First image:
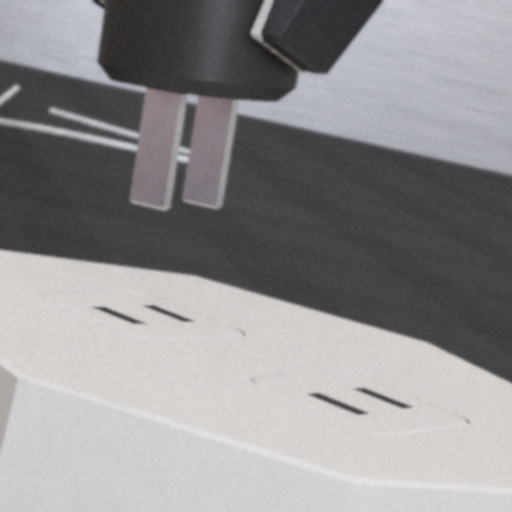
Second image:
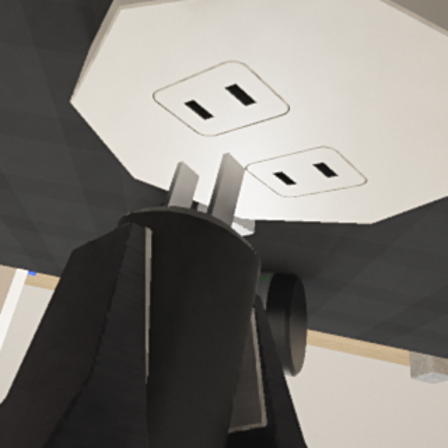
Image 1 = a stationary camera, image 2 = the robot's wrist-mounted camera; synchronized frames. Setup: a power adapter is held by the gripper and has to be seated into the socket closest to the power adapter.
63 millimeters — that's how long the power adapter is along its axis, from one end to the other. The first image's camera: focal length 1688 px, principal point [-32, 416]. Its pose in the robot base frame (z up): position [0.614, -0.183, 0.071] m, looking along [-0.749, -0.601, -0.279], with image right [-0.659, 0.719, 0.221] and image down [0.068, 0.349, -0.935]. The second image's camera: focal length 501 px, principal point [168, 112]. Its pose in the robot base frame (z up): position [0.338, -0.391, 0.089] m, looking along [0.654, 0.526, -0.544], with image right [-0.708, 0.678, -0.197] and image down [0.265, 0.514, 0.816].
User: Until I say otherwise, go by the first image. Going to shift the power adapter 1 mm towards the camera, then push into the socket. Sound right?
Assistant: No. Swing the power adapter's back end 6° right, pivoting on its tip. Roll it 2° counterclockwise, as seen from its back end. Then make that move, and push it straight in.
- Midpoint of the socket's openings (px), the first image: [144, 314]
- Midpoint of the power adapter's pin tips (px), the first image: [175, 205]
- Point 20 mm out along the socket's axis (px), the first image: [178, 184]
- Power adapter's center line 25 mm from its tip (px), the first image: [202, 33]
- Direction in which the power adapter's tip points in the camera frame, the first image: [-0.12, 0.96, 0.26]
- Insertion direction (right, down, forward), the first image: [-0.22, 0.93, 0.28]
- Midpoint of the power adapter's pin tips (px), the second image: [211, 164]
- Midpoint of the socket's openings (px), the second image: [219, 102]
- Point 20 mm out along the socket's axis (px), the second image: [206, 177]
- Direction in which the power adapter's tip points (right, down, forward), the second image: [0.29, -0.78, 0.56]
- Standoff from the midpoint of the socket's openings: 17 mm
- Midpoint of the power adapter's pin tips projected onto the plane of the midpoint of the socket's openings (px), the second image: [221, 101]
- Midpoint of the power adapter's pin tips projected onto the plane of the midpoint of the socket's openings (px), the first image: [147, 314]
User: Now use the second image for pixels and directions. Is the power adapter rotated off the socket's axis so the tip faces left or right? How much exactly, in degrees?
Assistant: Right, 6°
